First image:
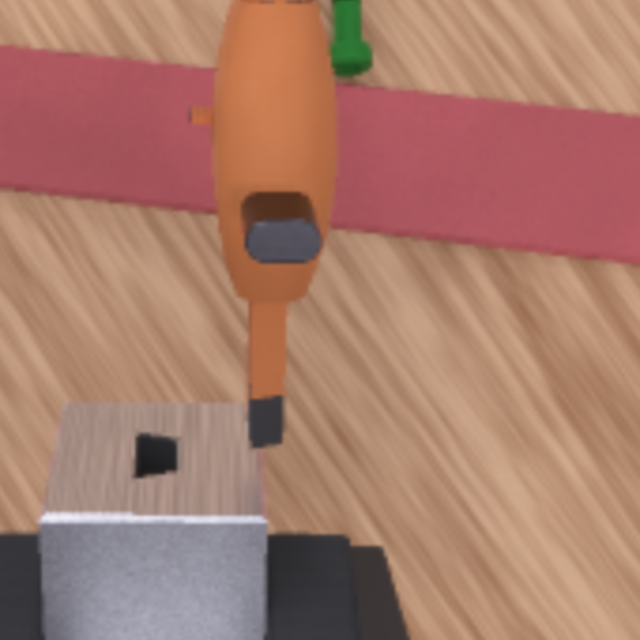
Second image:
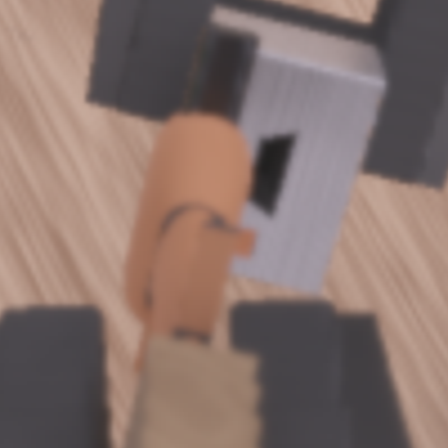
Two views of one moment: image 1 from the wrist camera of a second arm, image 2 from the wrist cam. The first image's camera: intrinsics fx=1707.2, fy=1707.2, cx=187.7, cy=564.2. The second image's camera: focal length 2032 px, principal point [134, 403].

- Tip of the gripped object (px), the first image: [264, 430]
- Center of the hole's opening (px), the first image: [157, 454]
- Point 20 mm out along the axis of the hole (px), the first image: [154, 205]
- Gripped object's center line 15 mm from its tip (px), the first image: [269, 239]
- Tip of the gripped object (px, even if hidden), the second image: [189, 139]
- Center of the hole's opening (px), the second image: [268, 172]
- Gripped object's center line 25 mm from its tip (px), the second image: [185, 233]
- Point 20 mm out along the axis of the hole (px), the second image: [276, 244]
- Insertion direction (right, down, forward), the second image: [0.03, -0.42, 0.91]
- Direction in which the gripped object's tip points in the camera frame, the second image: [0.04, -0.43, 0.90]
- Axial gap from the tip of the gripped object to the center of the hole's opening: 3.0 mm
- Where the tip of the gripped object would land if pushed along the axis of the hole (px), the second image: [189, 130]
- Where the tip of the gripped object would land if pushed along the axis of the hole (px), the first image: [263, 466]

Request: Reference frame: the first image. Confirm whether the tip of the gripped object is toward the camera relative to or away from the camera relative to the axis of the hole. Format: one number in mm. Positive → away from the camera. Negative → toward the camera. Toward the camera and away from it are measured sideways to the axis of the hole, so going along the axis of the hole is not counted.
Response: -2.1

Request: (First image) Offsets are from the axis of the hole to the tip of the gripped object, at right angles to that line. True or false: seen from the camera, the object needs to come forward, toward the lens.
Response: False
